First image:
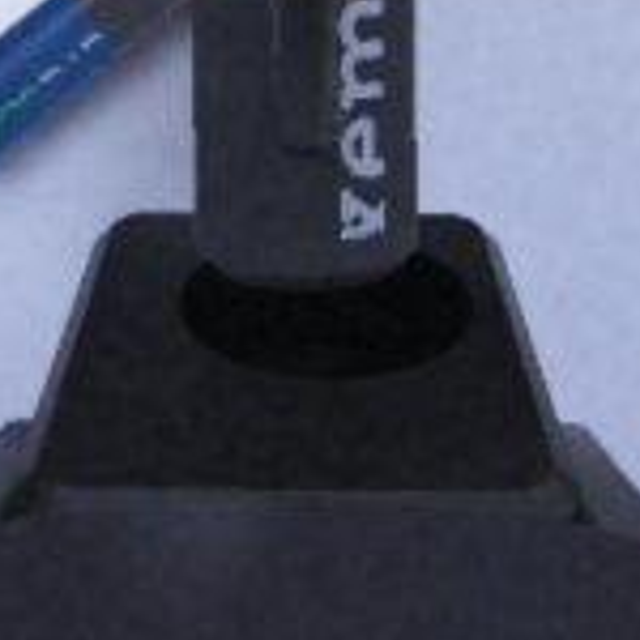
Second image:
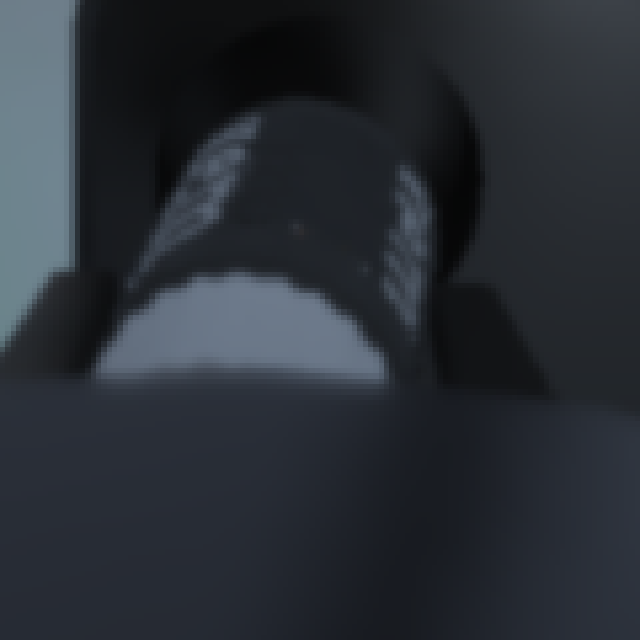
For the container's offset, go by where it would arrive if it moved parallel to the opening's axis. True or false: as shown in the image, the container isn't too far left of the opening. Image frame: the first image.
False

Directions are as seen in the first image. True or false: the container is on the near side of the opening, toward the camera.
False

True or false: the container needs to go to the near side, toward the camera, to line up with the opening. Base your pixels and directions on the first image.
True

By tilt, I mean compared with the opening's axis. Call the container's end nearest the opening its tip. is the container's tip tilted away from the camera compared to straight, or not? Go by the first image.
no

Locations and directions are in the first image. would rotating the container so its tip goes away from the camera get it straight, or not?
yes

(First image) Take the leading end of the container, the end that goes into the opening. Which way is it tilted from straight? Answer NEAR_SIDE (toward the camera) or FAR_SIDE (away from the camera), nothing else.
NEAR_SIDE
